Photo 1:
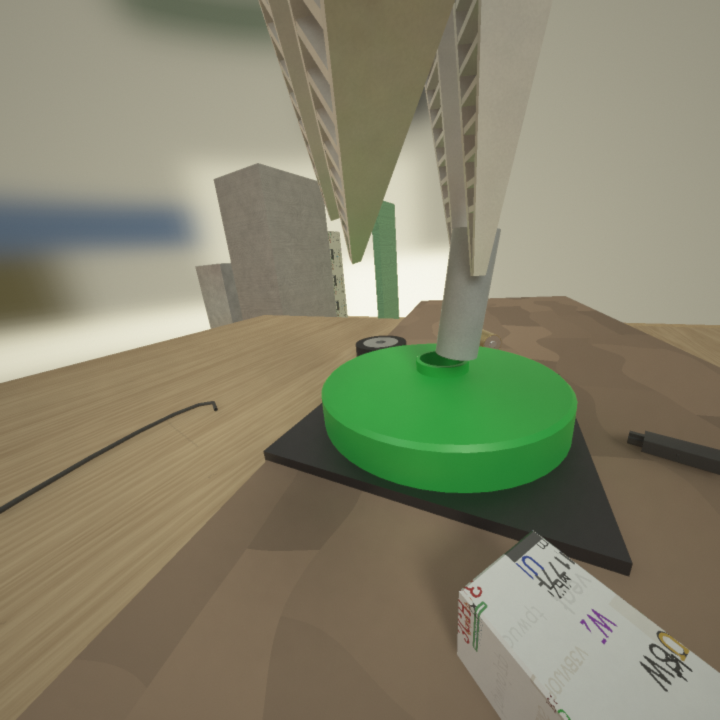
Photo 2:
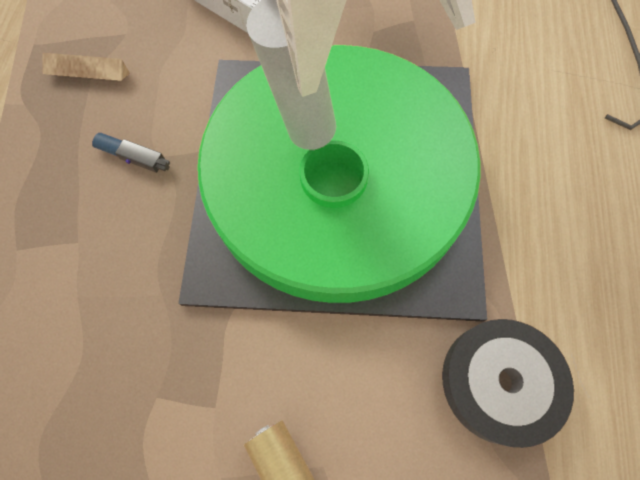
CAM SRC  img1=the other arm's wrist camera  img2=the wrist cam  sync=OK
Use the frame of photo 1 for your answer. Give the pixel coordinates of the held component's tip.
(455, 353)
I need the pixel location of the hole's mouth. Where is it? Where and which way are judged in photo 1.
(441, 358)
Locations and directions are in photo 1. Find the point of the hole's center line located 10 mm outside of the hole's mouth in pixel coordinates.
(442, 342)
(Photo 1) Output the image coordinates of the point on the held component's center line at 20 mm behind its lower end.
(461, 317)
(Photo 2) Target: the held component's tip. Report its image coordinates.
(312, 128)
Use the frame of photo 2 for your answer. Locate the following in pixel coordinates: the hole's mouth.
(334, 169)
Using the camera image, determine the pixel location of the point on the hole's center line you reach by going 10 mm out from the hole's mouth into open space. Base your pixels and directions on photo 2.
(334, 158)
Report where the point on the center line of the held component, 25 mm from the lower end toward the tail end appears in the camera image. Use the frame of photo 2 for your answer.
(301, 93)
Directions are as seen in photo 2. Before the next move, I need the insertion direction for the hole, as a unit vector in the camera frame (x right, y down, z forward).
[0.02, 0.35, 0.94]
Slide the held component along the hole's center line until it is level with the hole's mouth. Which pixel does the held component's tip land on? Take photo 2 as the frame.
(312, 139)
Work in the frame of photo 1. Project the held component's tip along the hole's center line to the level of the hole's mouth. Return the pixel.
(455, 368)
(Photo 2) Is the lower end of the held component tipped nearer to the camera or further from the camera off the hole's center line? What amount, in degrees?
1.6° further
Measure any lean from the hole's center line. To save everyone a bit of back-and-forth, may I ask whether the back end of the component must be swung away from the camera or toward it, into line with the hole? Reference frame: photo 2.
Away
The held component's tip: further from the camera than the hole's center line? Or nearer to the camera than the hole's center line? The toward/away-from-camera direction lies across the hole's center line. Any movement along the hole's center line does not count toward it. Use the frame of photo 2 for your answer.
Further
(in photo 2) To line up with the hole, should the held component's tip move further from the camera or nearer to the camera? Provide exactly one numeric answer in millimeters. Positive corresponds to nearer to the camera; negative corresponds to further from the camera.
16
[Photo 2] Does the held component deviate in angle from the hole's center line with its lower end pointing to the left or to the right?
Right
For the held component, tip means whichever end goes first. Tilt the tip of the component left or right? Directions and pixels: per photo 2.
Left
